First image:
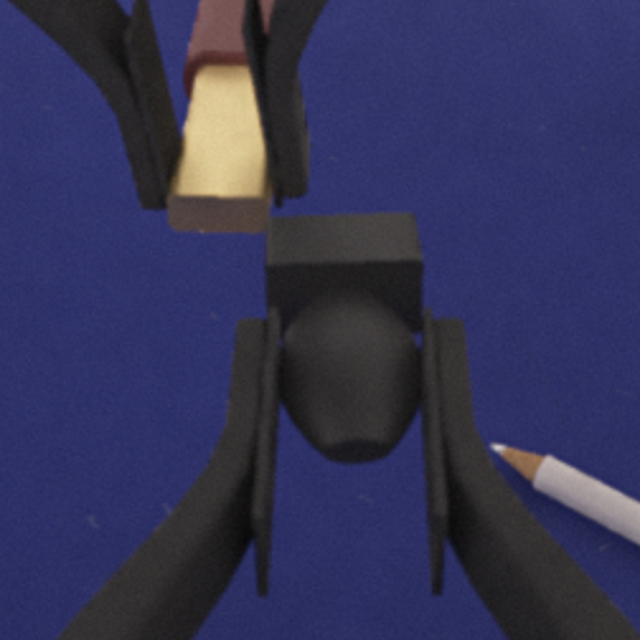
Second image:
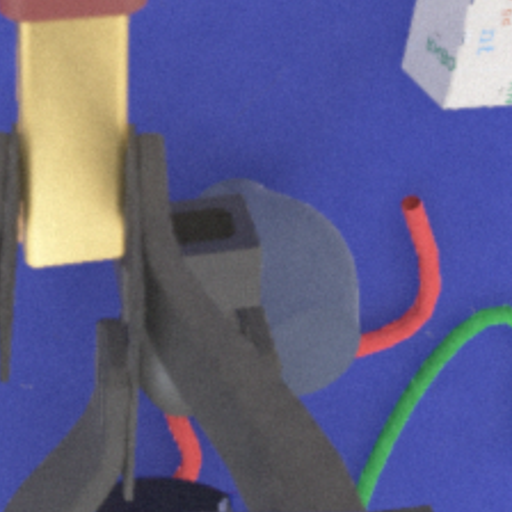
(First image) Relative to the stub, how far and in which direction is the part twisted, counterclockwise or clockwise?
It's twisted 2° counterclockwise.

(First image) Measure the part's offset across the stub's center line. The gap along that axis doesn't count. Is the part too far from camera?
Yes

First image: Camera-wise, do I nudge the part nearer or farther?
nearer

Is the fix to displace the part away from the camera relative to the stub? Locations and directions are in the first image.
No

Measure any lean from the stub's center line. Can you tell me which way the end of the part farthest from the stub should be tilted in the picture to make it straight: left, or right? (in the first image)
Left

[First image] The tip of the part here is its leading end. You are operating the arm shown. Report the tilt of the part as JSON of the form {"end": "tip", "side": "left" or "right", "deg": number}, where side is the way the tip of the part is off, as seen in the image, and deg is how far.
{"end": "tip", "side": "left", "deg": 3}

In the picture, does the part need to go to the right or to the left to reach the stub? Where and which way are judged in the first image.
It needs to go to the left.

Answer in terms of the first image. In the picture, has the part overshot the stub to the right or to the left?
It has overshot to the right.

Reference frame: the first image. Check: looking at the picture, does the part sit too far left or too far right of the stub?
Too far right
